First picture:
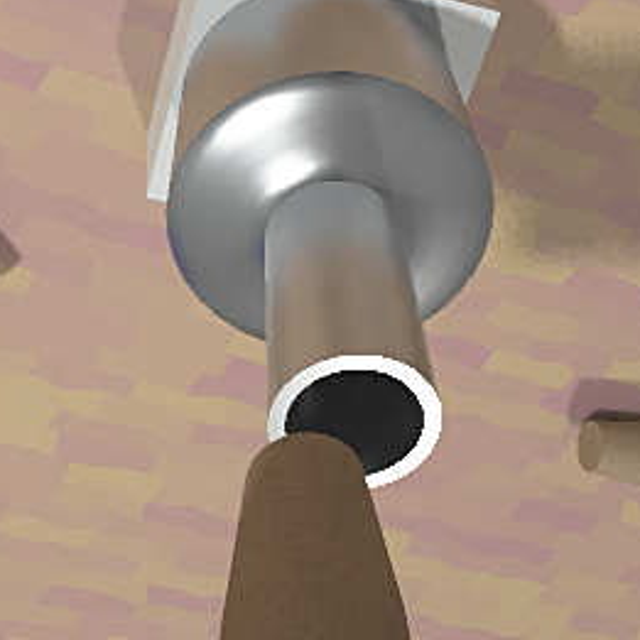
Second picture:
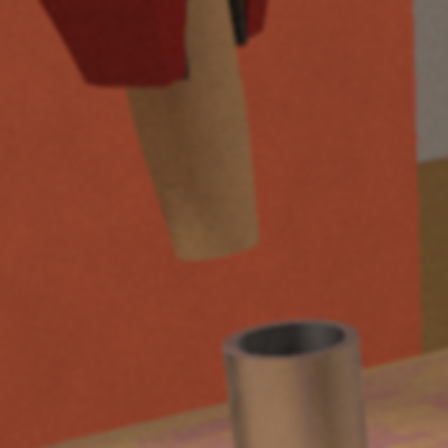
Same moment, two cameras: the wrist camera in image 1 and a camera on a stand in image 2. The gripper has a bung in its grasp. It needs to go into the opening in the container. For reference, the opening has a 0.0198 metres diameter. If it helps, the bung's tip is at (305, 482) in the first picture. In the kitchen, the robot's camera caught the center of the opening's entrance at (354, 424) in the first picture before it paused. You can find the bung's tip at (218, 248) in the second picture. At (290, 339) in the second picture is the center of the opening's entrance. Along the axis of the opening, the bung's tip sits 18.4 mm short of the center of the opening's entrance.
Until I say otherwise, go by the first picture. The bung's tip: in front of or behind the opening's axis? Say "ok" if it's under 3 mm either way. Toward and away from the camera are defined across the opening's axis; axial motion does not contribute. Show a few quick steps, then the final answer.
The first picture: tip at (305, 482), opening at (354, 424)
The second picture: tip at (218, 248), opening at (290, 339)
Let g be the gap along the axis, d the offset away from the first picture's camera, and s the offset to the right in the first picture
s ≈ -7.1 mm
In the first picture it looks 6.0 mm out along the axis: 0.69 g + 0.73 d + 0.02 s = 6.0
In the second picture it looks 16.8 mm out along the axis: 0.96 g - 0.11 d + 0.26 s = 16.8
Solving: g = 18.4 mm, d = -9.0 mm
So: In front
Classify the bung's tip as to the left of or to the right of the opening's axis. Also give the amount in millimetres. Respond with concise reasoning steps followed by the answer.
Tip at (305, 482), opening at (354, 424)
Gap along the axis ≈ 18.4 mm
Pushed straight in, it lands at (299, 379)
Its miss has a component of 51.3 px to the left
Scale that way ≈ 7.2 px/mm
Offset = 51.3 / 7.2 = 7.1 mm
So: 7.1 mm left
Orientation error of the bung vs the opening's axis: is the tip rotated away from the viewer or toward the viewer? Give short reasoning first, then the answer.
If it were straight, the bung would be seen about 46° from end-on
It's seen about 40° from end-on
Its back end leans 46 - 40 = 6° toward the viewer, so its tip points away from the viewer
So: Away
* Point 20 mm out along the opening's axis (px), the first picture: (368, 540)
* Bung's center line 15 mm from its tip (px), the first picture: (310, 576)
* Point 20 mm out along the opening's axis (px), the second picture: (279, 229)
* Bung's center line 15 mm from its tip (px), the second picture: (200, 163)
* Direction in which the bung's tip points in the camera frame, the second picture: [0.17, 0.90, 0.39]
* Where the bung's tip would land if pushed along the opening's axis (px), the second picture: (229, 350)
